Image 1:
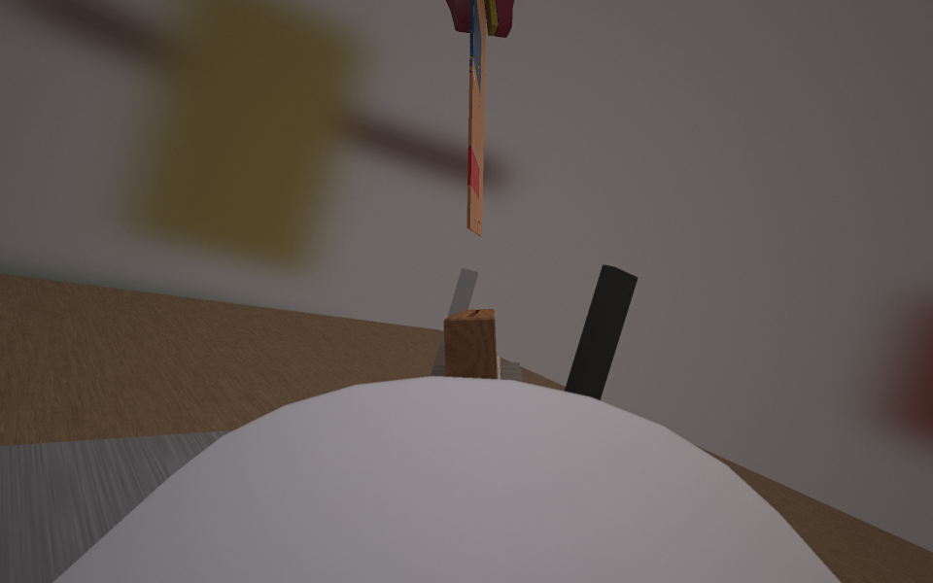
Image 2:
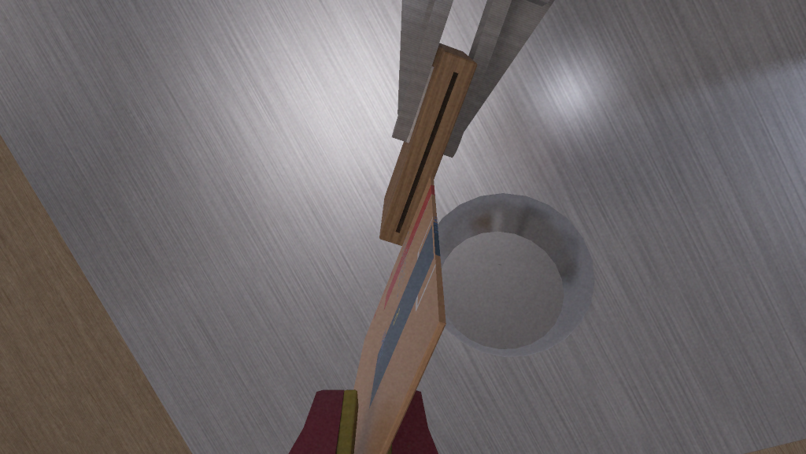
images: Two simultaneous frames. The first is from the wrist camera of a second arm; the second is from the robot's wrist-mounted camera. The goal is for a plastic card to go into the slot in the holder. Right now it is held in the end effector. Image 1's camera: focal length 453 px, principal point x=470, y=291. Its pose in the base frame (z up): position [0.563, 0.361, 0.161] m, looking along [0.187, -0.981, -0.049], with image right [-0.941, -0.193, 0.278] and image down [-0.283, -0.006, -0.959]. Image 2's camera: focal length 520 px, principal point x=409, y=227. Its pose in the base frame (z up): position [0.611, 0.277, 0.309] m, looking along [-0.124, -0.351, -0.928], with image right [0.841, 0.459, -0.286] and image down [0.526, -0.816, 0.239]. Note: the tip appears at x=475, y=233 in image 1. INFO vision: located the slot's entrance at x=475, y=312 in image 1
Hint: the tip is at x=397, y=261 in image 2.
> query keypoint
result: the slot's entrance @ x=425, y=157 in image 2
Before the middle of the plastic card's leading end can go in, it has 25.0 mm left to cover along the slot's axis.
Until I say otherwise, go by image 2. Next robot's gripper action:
Tilt the plastic card's back end 6 deg to the far side, pivoting on its tip. Move the plastic card 8.8 mm right and 23.9 mm to the near side. Then slide it straight in.
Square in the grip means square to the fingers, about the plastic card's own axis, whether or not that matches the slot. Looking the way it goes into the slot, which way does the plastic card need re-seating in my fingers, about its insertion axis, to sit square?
Counterclockwise
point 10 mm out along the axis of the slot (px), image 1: x=473, y=275
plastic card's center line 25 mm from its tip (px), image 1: x=477, y=155
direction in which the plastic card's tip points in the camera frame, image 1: [-0.02, 1.00, 0.08]
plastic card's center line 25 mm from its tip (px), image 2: x=392, y=298
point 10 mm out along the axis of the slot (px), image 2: x=425, y=166
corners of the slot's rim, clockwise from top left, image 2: x=452, y=74, x=457, y=76, x=400, y=230, x=396, y=229
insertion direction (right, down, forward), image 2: [0.00, -0.40, 0.92]
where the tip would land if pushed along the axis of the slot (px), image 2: x=398, y=227
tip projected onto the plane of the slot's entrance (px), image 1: x=478, y=309
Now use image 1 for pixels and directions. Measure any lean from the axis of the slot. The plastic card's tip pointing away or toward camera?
away
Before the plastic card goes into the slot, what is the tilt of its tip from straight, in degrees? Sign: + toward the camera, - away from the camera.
-5°
